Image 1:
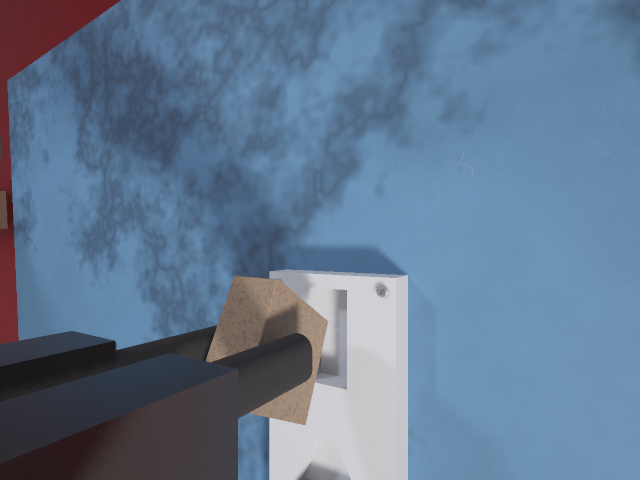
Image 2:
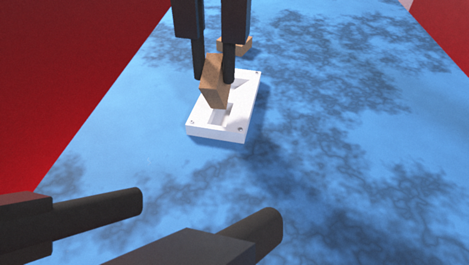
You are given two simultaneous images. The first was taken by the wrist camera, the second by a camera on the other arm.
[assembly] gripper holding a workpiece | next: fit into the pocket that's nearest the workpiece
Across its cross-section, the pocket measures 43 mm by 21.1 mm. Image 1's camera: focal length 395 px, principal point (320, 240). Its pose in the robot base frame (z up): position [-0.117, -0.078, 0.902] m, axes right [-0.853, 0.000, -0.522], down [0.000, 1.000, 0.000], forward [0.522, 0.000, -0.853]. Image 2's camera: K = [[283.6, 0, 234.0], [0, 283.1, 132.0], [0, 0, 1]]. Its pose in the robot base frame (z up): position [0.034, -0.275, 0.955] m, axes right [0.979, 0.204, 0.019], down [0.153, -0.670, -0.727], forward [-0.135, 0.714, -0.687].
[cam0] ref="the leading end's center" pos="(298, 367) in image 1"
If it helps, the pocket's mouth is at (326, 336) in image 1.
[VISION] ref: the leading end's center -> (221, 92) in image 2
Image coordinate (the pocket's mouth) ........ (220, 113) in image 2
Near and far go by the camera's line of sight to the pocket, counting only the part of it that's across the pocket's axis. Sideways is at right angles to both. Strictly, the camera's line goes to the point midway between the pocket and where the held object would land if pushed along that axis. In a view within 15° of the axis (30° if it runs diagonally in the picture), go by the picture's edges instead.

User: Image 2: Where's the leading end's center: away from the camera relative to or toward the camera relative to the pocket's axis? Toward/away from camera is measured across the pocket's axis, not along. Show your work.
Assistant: Image 2: leading end at (221, 92), pocket at (220, 113)
Image 1: leading end at (298, 367), pocket at (326, 336)
Let g be the gap along the axis, d the offset away from image 2's camera, and s the offset to the right in image 2
s ≈ 1.4 mm
In image 2 it looks 21.9 mm out along the axis: 0.77 g + 0.64 d = 21.9
In image 1 it looks 6.8 mm across the axis (down is positive): 0.98 d - 0.2 s = 6.8
Solving: g = 22.4 mm, d = 7.2 mm
Answer: away
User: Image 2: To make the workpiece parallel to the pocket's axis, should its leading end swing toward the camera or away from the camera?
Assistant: toward
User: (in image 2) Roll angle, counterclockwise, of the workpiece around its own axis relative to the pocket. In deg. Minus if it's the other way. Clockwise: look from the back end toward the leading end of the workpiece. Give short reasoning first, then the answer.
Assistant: Across its leading end, its midline runs from (214, 92) to (229, 93)
Matched to the pocket, that would run from (214, 92) to (229, 93)
So it's rolled about 0°
Answer: 0
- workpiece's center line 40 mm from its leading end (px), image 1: (245, 341)
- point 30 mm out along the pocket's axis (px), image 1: (285, 353)
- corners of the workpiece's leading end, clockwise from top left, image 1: (291, 316), (328, 321), (306, 425), (266, 415)
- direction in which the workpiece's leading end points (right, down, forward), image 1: [0.37, 0.46, 0.80]
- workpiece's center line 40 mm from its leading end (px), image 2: (212, 73)
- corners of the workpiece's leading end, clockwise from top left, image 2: (217, 76), (232, 77), (226, 109), (210, 108)
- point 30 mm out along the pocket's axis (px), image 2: (220, 91)
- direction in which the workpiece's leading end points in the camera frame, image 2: [0.18, 0.34, 0.92]
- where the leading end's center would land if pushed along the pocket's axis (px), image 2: (222, 109)
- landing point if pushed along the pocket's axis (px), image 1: (326, 353)
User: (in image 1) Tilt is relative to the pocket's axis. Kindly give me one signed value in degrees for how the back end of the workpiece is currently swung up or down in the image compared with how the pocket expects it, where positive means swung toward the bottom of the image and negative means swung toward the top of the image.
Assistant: -21°
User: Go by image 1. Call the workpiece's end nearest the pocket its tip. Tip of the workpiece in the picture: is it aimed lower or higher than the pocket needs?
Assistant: lower
